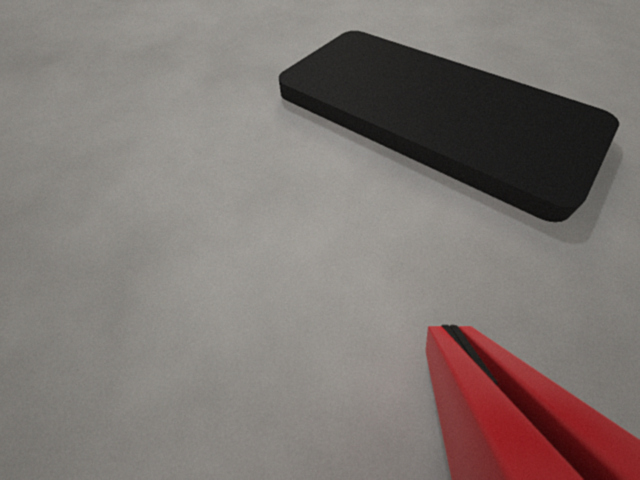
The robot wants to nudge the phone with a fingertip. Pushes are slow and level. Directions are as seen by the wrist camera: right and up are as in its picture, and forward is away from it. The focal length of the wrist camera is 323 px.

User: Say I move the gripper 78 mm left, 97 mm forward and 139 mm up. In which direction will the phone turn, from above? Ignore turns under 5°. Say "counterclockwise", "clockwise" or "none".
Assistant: none
